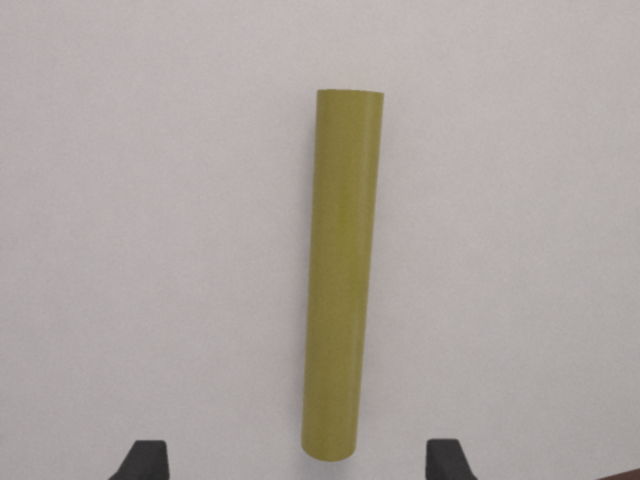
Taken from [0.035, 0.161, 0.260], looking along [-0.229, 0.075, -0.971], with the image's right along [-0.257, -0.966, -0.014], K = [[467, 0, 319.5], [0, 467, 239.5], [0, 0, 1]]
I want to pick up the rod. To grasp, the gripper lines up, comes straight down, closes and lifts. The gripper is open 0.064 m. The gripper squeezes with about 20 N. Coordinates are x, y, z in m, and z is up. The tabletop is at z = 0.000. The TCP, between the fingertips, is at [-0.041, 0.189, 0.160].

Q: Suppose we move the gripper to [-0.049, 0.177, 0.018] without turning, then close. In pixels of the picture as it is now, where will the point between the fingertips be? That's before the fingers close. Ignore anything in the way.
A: [338, 285]

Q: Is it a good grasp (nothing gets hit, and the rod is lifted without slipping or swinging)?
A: Yes
